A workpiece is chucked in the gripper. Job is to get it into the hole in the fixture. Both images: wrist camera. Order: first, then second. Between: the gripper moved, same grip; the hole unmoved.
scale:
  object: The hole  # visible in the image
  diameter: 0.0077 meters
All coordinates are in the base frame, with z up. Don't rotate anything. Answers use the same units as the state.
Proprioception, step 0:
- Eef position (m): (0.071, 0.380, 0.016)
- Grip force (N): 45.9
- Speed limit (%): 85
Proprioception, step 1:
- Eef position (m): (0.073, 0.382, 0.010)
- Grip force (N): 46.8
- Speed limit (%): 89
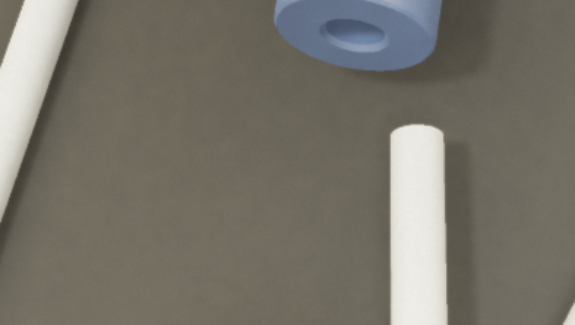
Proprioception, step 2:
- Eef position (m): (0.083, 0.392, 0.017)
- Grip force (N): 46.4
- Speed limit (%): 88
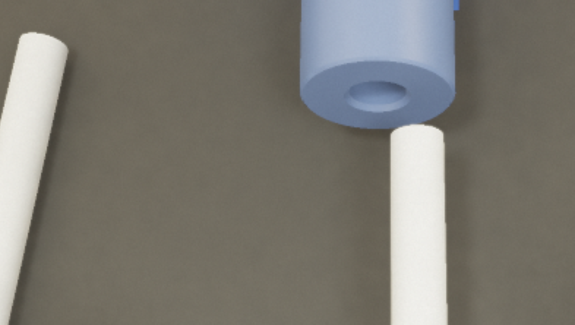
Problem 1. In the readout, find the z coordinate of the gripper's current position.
0.017

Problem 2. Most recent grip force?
46.4 N

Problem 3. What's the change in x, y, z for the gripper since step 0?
(0.012, 0.012, 0.001)
